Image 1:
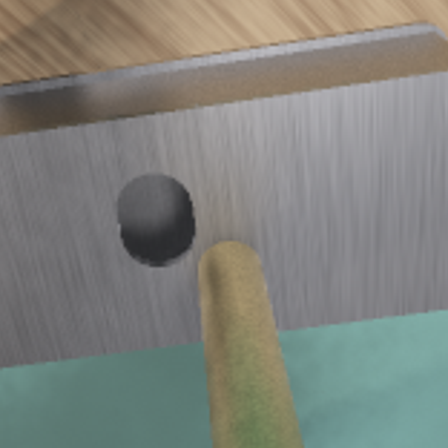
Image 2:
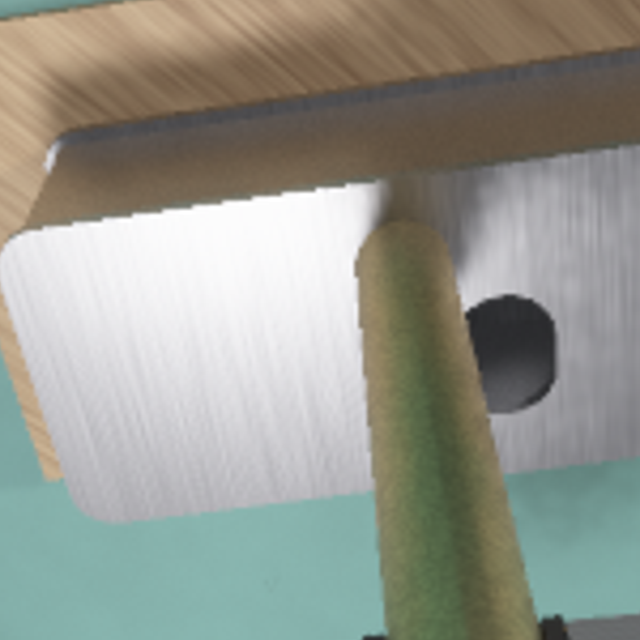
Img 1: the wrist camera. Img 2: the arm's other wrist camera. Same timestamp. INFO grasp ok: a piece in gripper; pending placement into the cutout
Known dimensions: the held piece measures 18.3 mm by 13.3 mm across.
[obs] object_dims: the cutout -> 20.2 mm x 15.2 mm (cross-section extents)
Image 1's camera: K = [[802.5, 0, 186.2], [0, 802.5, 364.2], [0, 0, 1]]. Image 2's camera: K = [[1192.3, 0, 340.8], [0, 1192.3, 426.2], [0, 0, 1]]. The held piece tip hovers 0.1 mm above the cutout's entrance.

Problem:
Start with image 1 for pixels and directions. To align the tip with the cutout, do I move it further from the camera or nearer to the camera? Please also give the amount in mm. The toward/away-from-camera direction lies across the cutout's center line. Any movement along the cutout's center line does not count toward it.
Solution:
nearer, 14 mm

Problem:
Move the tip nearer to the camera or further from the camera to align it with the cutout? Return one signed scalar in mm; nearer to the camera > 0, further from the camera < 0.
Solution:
14

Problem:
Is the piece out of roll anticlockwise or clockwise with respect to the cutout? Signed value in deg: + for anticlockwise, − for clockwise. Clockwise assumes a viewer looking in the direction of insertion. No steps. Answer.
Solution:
-1

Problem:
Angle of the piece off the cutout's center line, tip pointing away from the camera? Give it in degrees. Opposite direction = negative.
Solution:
0
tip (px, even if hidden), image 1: (230, 279)
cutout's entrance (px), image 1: (156, 222)
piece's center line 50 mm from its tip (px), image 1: (254, 429)
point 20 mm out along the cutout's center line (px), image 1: (156, 268)
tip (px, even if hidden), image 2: (404, 278)
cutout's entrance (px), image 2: (504, 356)
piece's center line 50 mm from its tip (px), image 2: (439, 497)
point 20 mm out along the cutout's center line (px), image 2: (526, 434)
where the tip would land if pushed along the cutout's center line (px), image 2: (403, 277)
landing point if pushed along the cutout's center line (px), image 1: (230, 278)
